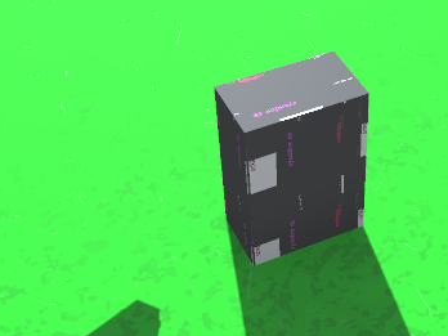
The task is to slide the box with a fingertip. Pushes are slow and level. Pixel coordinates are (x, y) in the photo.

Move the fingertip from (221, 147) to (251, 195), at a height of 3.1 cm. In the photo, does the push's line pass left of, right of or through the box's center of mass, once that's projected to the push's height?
Left of it

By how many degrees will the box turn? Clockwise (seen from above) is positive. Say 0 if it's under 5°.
-31
